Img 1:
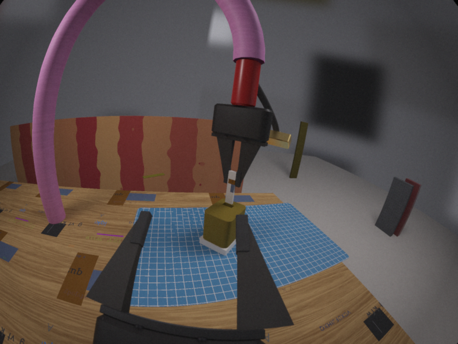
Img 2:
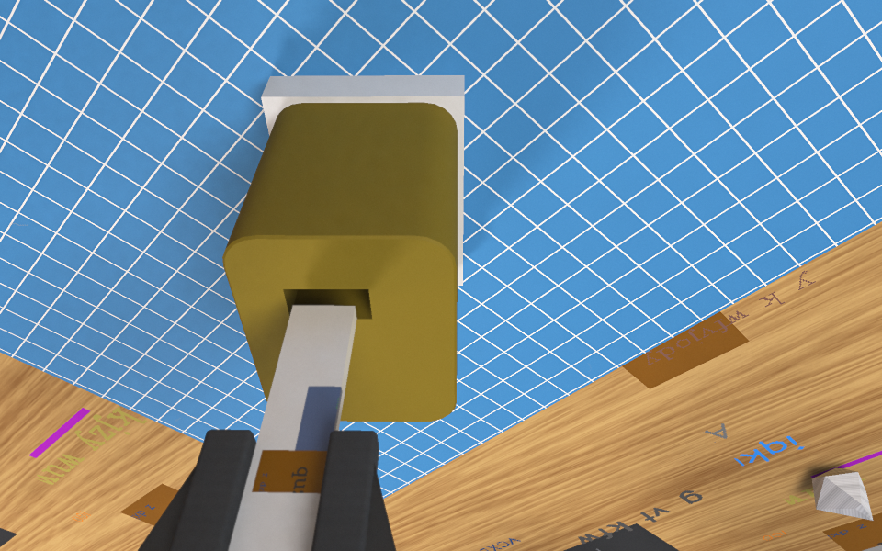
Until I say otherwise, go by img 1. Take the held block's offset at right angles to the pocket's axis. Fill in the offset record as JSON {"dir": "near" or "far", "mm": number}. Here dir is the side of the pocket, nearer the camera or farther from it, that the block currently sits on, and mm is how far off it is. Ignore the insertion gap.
{"dir": "far", "mm": 1.6}
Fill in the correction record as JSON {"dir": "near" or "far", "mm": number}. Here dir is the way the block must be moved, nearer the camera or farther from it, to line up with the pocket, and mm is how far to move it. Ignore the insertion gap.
{"dir": "near", "mm": 1.6}
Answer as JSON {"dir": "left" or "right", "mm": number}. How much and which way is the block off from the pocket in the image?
{"dir": "right", "mm": 0.9}
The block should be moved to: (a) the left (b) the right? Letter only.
a
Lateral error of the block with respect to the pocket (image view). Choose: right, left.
Right
